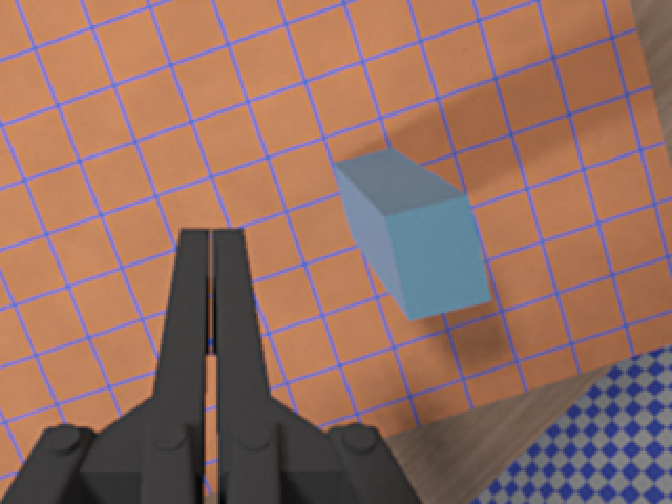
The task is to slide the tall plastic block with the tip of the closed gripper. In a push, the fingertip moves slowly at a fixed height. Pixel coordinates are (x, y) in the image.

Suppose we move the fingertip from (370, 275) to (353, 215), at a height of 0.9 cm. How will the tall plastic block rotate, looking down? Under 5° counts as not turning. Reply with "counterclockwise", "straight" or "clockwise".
clockwise
